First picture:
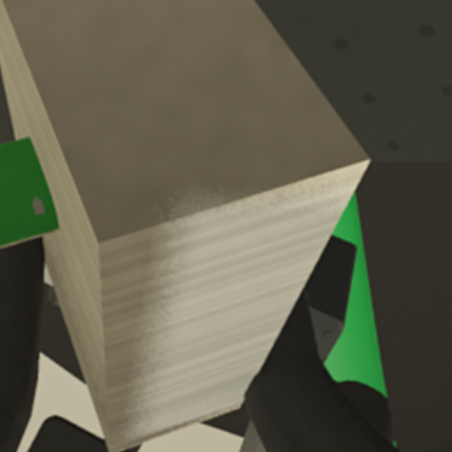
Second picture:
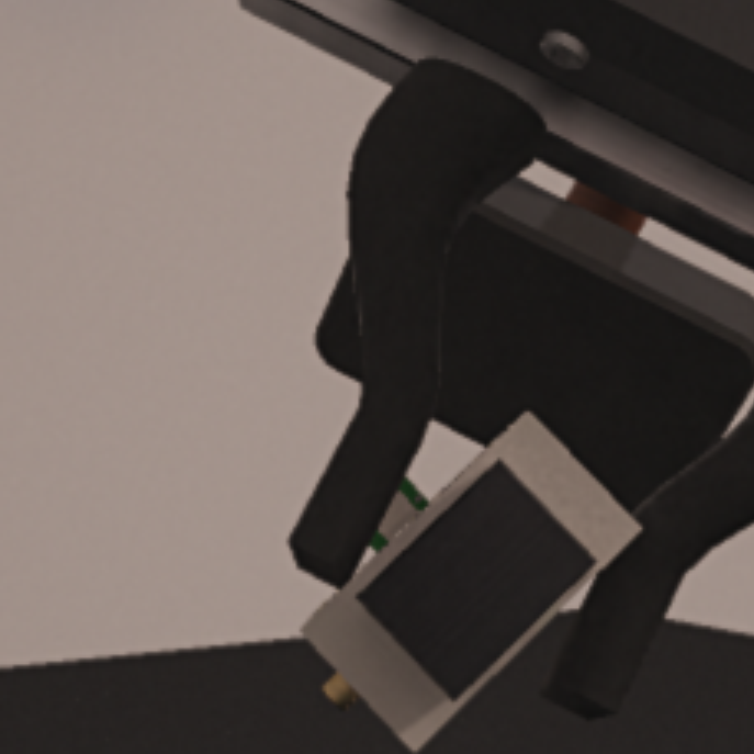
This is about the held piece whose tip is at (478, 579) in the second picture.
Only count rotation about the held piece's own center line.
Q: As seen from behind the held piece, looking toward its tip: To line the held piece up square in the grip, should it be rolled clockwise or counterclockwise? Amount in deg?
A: clockwise, 19°
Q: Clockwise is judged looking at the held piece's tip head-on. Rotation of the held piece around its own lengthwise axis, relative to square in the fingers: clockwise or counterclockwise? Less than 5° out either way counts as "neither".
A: clockwise
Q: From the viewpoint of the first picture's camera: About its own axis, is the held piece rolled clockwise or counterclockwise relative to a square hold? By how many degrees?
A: counterclockwise, 19°
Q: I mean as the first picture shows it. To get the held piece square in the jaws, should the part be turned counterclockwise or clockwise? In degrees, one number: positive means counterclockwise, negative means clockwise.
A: -19
